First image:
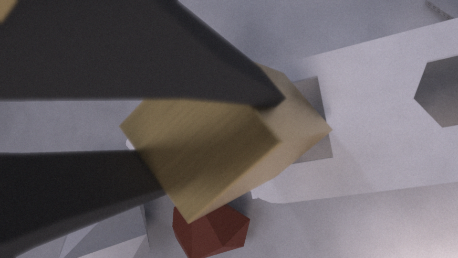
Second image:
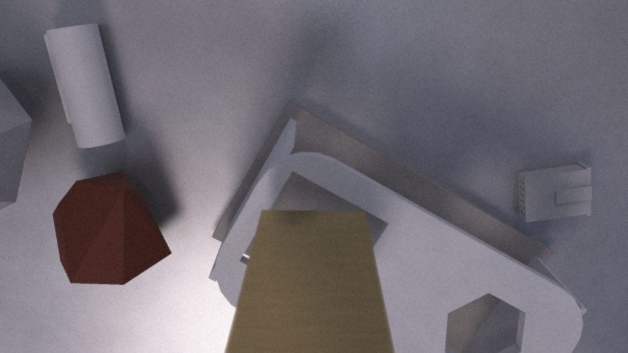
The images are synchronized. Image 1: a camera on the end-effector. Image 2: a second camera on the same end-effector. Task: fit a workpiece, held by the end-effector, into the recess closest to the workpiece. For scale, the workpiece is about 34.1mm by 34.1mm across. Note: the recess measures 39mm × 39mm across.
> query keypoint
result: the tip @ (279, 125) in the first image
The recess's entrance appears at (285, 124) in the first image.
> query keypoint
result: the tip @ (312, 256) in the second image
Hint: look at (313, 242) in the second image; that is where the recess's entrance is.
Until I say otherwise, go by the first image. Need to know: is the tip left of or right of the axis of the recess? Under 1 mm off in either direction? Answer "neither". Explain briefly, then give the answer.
Tip at (279, 125), recess at (285, 124)
Gap along the axis ≈ 10.4 mm
Pushed straight in, it lands at (285, 125)
Its miss has a component of 0.3 px right
Scale that way ≈ 2.01 px/mm
Offset = 0.3 / 2.01 = 0.1 mm
Answer: neither
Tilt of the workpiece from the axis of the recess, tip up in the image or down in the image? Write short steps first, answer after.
Tip at (279, 125)
50 mm back along its center line: (242, 128)
If it were straight, that would be at (241, 123)
The difference has a component of 5.3 px down in the image
At about 2.88 px/mm, that's 5.3 / 2.88 = 1.8 mm
Its rear end leans asin(1.8 / 50) = 2° that way, so its tip points up in the image
Answer: up
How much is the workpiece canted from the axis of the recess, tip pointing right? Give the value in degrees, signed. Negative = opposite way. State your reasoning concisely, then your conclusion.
Tip at (279, 125)
50 mm back along its center line: (242, 128)
If it were straight, that would be at (241, 123)
The difference has a component of 1.1 px right
At about 2.69 px/mm, that's 1.1 / 2.69 = 0.4 mm
Its rear end leans asin(0.4 / 50) = 0° that way
Answer: 0
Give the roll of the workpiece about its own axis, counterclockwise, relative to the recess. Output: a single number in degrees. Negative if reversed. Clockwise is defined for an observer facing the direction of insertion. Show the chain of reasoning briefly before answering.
Across its tip, its midline runs from (257, 98) to (303, 153)
Matched to the recess, that would run from (273, 90) to (286, 160)
So it's rolled about 29° counterclockwise
Answer: 29
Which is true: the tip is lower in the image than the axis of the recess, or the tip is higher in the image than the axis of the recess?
lower
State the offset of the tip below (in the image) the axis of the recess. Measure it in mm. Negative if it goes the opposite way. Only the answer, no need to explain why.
0.6
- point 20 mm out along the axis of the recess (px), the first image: (273, 123)
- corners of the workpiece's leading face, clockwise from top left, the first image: (233, 121), (283, 74), (331, 129), (276, 175)
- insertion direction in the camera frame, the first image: [0.39, 0.00, 0.92]
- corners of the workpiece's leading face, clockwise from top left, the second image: (263, 210), (363, 212), (359, 299), (265, 298)
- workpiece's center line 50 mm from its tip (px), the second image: (310, 347)
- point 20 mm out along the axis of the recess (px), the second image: (313, 267)
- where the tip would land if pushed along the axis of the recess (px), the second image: (312, 244)
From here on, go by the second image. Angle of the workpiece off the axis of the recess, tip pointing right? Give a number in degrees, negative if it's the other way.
1
